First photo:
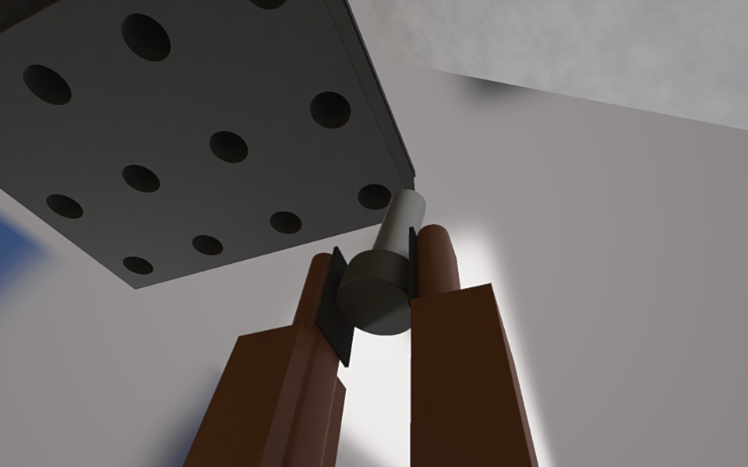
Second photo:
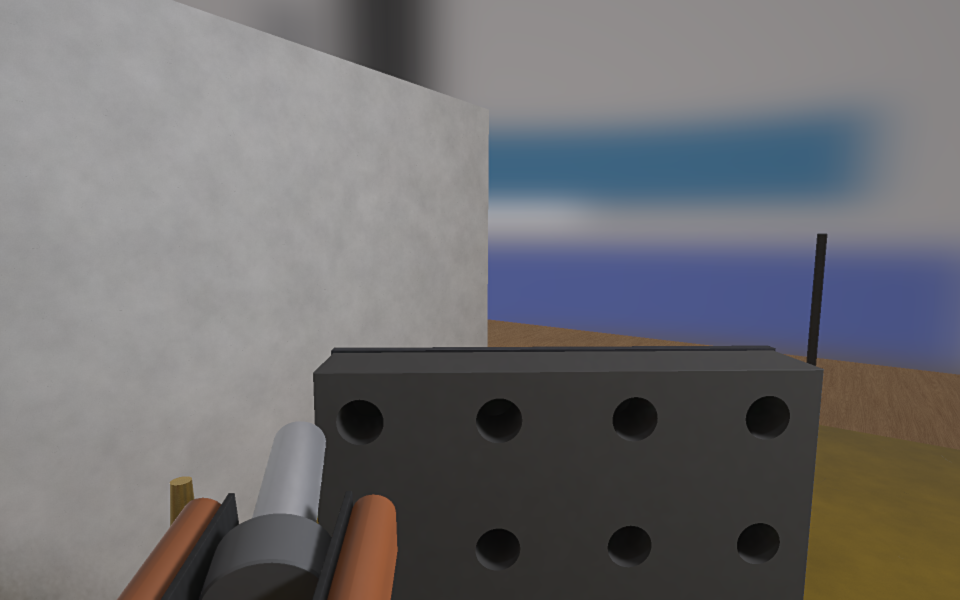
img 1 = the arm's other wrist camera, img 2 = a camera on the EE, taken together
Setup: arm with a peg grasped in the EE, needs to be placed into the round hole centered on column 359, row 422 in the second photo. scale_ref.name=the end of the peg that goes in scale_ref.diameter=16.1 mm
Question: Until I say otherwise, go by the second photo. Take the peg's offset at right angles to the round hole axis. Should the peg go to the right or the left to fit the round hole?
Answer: It should go to the right.

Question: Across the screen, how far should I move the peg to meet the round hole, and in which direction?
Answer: 17.2 mm to the right

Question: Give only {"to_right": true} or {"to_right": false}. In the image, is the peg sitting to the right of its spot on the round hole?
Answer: {"to_right": false}

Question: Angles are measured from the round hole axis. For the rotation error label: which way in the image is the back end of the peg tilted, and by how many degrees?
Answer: Right, 9°

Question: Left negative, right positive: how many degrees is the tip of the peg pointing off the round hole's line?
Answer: -9°

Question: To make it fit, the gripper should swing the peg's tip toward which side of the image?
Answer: Right

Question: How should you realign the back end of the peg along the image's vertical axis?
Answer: Tilt it up

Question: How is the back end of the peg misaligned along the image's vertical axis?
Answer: Tilted down

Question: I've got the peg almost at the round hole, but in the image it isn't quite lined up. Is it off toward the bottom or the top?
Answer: bottom

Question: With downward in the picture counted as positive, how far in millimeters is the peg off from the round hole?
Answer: +1.1 mm
